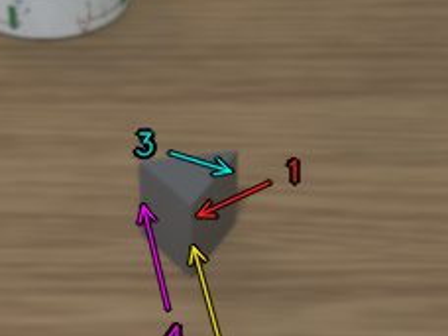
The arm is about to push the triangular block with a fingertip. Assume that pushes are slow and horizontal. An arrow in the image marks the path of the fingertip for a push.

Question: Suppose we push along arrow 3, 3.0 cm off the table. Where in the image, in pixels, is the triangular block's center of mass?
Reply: [189, 209]

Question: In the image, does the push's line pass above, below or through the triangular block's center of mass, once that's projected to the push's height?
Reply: Above it

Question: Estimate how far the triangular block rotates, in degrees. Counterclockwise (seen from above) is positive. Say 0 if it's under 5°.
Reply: -28
